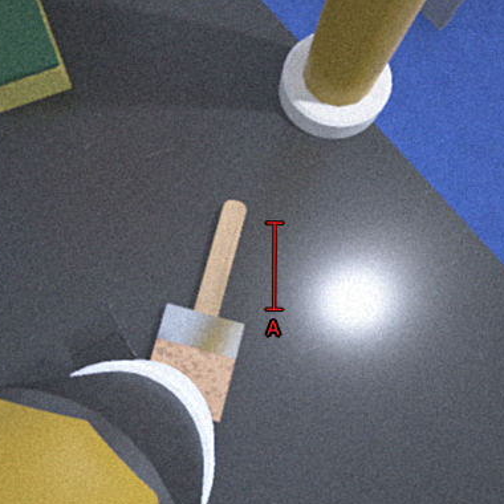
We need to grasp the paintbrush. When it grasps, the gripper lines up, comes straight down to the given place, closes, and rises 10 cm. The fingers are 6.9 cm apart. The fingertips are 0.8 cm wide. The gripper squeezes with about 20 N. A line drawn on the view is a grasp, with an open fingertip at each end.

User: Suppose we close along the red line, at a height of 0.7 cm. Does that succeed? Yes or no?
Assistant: No
